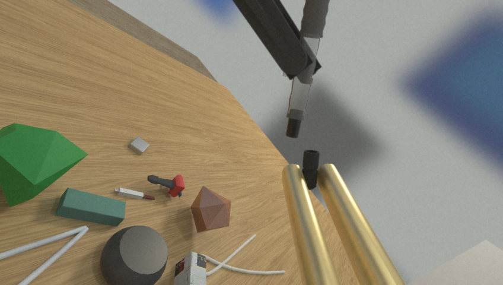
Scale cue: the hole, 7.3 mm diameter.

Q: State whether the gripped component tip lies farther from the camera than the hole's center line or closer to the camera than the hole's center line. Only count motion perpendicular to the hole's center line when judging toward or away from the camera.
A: Closer
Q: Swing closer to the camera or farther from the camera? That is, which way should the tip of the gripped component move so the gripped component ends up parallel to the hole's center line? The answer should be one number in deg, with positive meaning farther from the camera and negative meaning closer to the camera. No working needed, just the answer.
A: -6
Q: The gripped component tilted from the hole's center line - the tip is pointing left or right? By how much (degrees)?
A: Left, 6°
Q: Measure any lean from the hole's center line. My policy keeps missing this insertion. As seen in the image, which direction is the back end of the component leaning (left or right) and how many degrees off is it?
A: Right, 6 degrees
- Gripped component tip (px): (291, 136)
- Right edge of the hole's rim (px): (317, 151)
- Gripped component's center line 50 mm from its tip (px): (312, 25)
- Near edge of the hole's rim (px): (311, 152)
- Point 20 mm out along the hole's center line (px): (314, 121)
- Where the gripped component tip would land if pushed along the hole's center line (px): (289, 166)
